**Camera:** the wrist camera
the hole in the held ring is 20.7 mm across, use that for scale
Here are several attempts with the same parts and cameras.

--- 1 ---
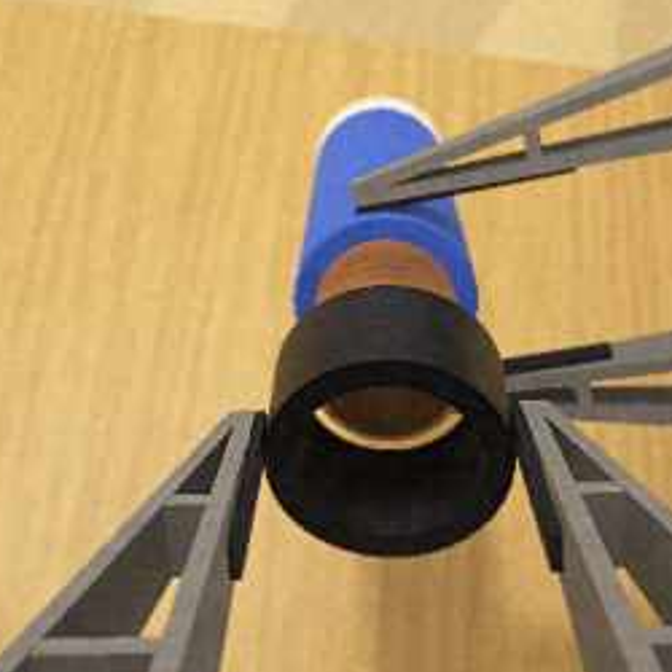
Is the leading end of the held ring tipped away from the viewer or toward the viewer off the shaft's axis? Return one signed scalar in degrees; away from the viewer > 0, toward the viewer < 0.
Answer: -12

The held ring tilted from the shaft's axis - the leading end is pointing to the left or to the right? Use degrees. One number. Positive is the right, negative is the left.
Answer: 1

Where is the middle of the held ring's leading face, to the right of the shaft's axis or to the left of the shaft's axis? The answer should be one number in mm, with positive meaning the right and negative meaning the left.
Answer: 0.0

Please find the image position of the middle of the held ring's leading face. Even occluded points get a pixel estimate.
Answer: [388, 381]

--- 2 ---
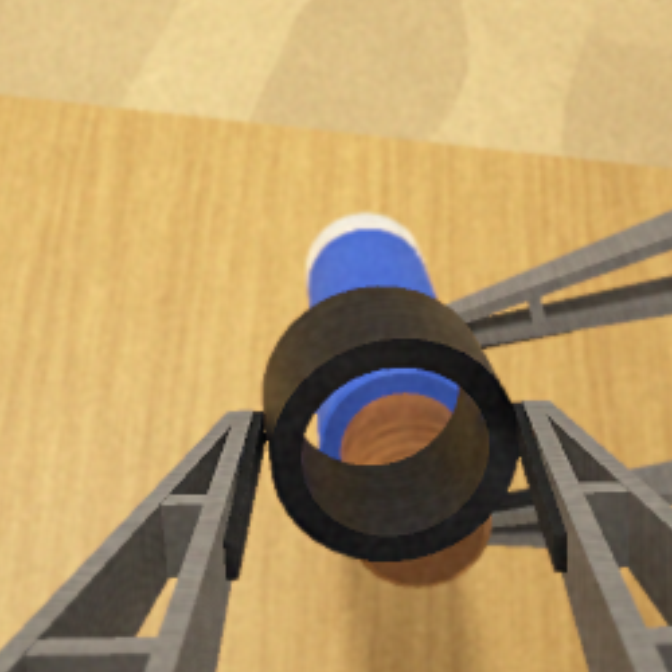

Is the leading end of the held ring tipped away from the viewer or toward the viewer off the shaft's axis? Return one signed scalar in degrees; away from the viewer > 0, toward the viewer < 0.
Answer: -4

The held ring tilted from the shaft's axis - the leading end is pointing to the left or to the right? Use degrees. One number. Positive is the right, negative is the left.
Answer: -4

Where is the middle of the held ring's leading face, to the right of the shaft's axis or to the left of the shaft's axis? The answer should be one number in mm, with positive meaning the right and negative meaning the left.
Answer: -2.2

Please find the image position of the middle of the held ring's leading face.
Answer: [374, 390]

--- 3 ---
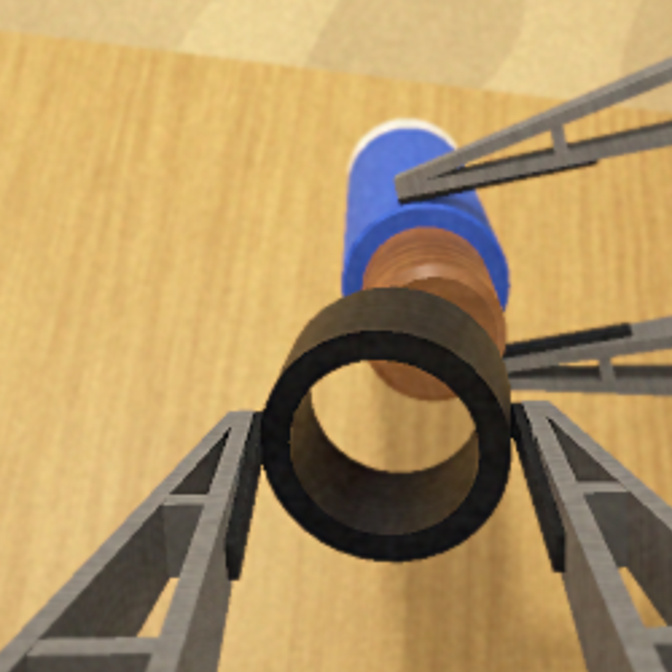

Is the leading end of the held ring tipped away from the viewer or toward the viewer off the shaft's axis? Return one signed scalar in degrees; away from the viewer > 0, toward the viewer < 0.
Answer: -1

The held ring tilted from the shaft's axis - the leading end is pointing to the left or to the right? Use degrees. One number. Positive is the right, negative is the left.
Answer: 7

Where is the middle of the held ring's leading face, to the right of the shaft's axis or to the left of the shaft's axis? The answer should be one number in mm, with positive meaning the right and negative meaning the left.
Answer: -5.9

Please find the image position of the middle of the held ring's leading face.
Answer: [395, 394]

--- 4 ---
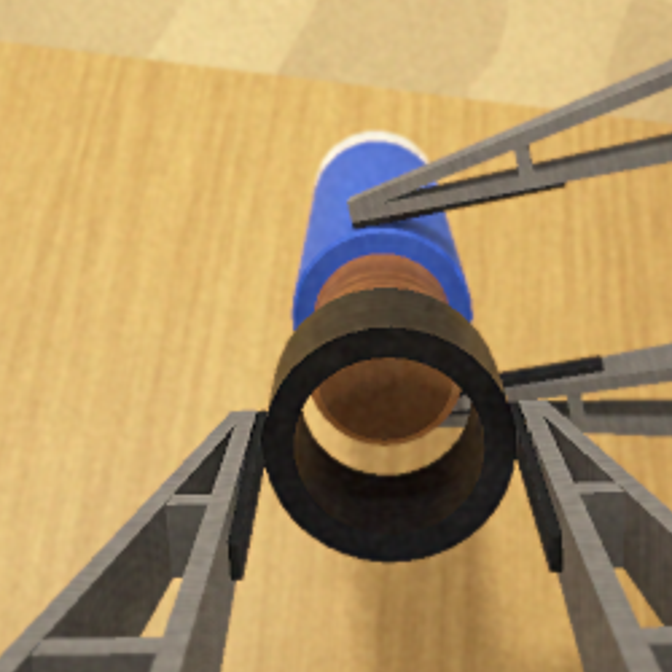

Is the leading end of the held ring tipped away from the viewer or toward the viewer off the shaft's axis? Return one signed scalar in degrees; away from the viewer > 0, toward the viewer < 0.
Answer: 0

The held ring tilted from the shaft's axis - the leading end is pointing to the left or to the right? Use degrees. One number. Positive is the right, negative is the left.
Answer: 0

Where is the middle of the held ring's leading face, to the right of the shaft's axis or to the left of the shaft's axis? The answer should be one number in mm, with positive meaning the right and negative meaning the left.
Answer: 0.0

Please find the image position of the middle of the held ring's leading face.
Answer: [385, 395]

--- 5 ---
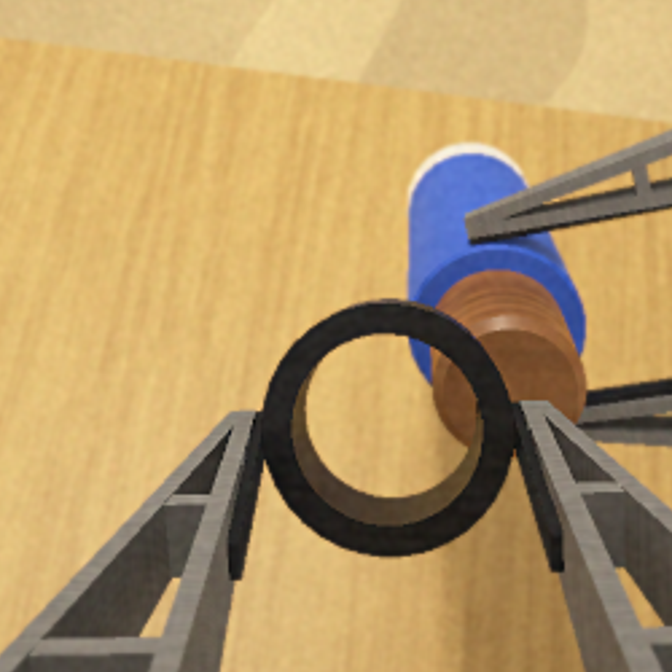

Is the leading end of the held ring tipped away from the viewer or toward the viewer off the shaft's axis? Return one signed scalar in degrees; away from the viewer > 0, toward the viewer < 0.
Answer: 15

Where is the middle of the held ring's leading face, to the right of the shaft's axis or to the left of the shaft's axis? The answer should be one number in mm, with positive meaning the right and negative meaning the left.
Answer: -15.0

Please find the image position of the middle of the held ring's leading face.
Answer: [390, 411]

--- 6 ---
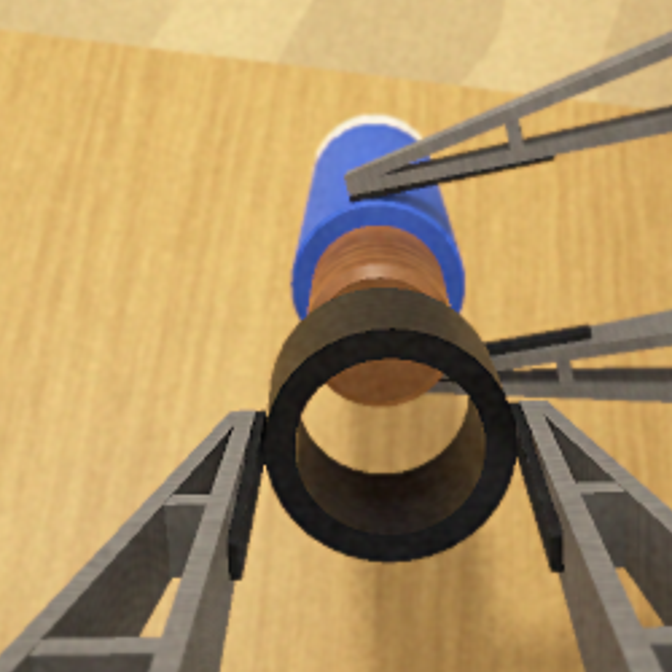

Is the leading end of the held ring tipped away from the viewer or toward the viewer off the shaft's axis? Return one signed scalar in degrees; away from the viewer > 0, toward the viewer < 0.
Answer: 0

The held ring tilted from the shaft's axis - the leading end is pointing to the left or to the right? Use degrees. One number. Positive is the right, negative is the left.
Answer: -2

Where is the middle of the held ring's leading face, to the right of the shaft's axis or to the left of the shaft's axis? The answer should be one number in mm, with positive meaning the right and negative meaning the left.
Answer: 0.1

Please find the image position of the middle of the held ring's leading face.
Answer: [382, 395]

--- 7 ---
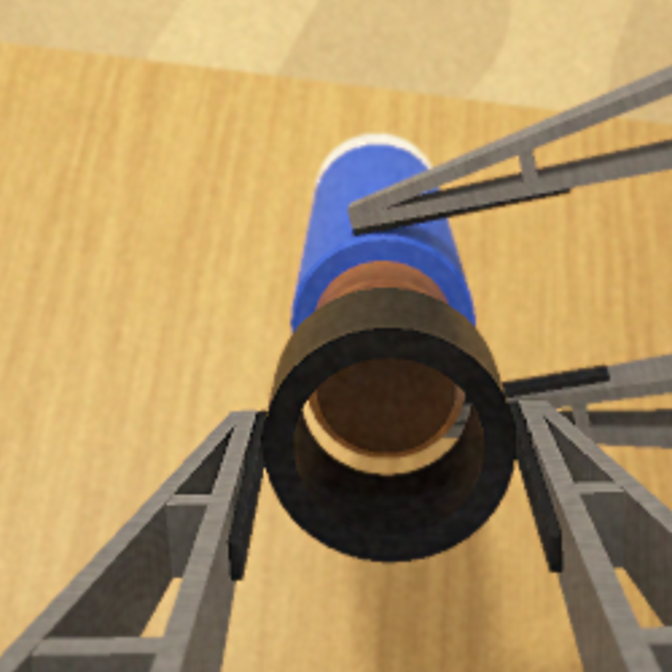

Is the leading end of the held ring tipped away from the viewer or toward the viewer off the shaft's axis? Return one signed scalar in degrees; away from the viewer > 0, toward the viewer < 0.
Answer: 0

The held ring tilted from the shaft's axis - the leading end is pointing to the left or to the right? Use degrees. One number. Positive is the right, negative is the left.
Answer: 0

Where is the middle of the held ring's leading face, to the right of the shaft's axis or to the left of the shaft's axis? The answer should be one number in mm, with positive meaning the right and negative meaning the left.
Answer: 0.0

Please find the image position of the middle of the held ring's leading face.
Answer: [386, 395]

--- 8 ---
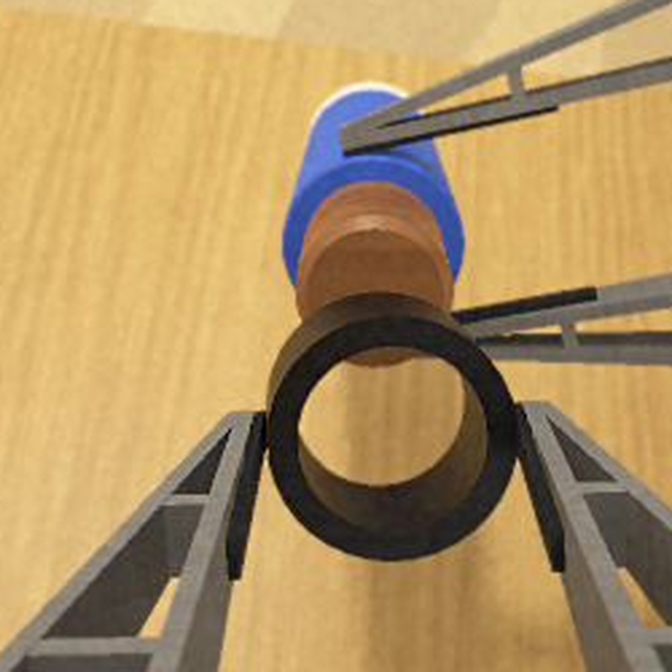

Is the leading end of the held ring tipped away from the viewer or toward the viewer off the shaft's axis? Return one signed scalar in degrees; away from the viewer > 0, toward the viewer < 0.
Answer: 7

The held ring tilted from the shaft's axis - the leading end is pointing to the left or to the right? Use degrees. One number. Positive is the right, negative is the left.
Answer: -5

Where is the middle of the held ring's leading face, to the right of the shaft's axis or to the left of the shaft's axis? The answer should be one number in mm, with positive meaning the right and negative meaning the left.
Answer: 0.2

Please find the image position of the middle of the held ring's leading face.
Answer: [379, 402]
